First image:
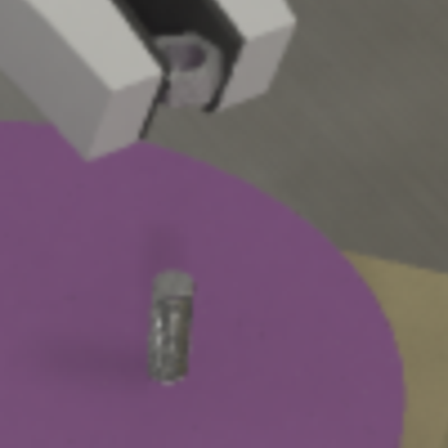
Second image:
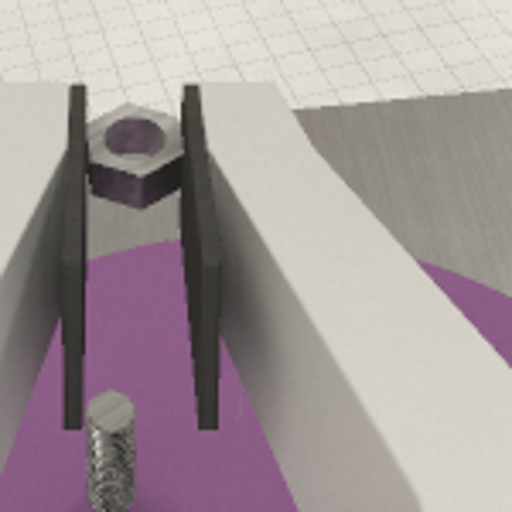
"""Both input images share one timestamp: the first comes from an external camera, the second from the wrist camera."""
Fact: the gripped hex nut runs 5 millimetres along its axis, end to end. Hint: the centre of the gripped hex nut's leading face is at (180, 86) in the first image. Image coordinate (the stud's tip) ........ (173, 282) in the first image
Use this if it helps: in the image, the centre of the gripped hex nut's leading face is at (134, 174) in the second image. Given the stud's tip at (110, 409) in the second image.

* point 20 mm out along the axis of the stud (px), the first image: (182, 175)
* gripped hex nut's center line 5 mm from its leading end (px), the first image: (182, 57)
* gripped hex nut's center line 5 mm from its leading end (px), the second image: (134, 139)
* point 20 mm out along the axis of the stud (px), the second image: (111, 296)
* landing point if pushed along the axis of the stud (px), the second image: (130, 402)
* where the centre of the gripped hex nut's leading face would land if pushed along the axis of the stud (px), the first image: (164, 292)
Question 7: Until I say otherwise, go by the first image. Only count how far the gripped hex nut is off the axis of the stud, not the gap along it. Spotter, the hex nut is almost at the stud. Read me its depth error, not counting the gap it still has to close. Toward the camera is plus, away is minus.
+2.3 mm
